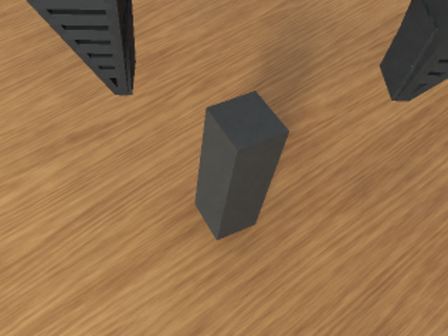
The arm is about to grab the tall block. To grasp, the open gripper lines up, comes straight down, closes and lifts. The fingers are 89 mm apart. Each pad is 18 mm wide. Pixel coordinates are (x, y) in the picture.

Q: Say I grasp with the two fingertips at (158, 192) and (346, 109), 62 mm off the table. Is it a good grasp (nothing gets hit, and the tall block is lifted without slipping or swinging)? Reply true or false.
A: true
